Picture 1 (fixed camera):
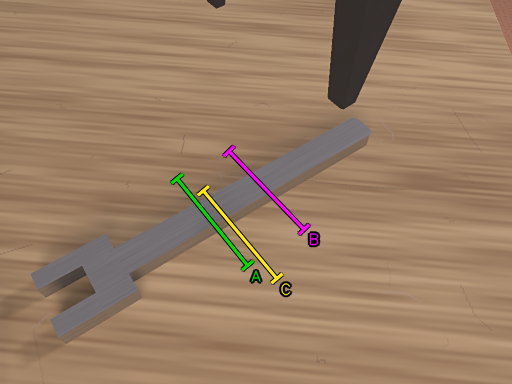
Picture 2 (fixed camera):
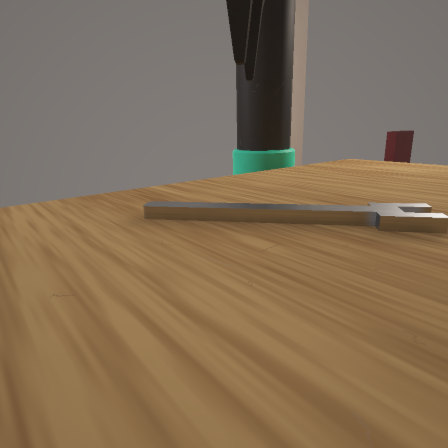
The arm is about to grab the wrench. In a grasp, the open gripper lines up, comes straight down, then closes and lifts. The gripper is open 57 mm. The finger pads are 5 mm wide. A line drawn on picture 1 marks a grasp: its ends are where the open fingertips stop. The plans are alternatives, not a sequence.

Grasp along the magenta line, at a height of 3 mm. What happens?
It's held firmly, and lifts cleanly.

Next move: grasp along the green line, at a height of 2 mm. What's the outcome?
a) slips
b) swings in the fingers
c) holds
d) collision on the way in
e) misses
c
